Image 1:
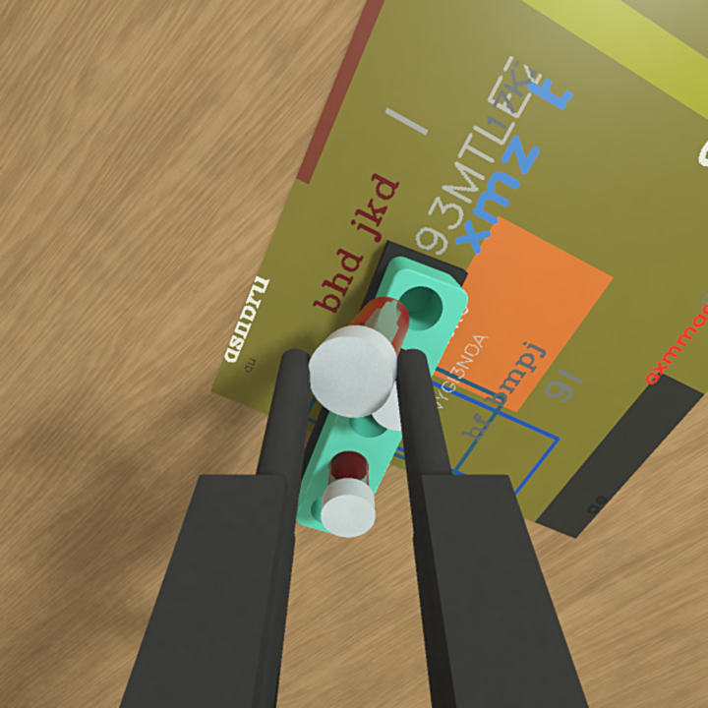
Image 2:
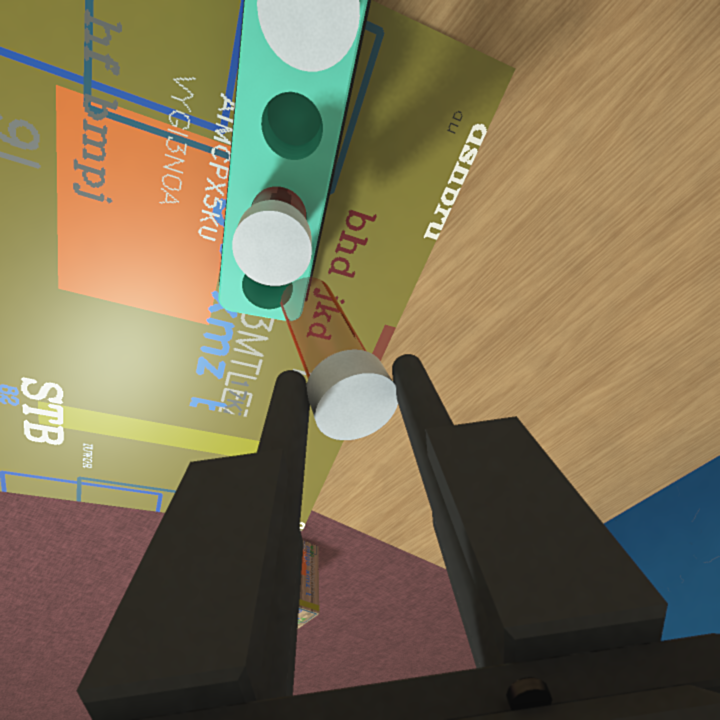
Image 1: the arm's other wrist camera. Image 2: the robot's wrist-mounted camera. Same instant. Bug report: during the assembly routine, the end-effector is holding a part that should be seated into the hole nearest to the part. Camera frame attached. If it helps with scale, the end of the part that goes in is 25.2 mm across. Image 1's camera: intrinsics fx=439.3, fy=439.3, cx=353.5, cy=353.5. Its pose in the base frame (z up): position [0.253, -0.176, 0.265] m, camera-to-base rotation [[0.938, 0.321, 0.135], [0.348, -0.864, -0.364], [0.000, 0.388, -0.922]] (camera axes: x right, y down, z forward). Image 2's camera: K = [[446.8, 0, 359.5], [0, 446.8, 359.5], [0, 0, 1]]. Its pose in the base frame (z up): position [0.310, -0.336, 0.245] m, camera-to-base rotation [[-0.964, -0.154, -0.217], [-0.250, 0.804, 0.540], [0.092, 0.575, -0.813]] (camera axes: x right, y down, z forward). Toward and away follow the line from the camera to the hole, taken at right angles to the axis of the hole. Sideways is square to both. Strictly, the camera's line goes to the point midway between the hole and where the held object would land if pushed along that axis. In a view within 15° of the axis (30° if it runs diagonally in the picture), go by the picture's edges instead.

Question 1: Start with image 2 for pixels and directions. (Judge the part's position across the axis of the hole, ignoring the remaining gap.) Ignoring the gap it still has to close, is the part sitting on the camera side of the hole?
Yes

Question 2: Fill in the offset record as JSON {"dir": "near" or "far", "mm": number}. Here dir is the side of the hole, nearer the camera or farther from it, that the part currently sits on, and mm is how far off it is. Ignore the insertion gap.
{"dir": "near", "mm": 5.4}

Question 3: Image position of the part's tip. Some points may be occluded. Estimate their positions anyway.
(306, 300)

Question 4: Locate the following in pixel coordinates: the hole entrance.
(267, 287)

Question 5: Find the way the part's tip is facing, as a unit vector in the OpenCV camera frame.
[-0.32, -0.57, 0.75]

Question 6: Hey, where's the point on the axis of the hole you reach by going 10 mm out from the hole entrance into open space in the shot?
(266, 296)

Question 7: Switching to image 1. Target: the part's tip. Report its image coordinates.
(385, 320)

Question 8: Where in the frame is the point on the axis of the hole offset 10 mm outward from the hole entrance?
(422, 314)

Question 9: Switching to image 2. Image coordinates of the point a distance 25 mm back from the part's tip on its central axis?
(319, 327)

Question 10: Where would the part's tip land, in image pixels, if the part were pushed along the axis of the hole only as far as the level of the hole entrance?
(306, 282)

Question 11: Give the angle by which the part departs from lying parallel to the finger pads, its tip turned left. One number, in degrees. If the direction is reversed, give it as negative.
+12.9

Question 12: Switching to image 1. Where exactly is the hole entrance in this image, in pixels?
(419, 309)

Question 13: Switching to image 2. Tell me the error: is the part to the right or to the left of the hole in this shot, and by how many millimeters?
To the right, 19.5 millimeters

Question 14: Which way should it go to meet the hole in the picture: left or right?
Left

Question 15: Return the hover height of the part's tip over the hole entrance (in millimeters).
20.0

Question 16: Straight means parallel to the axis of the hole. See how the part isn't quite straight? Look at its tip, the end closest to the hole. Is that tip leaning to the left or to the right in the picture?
Left

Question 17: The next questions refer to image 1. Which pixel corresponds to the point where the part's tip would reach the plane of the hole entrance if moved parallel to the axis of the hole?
(382, 308)

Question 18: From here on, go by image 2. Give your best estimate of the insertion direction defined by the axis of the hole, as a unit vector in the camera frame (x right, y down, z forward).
[-0.09, -0.57, 0.81]
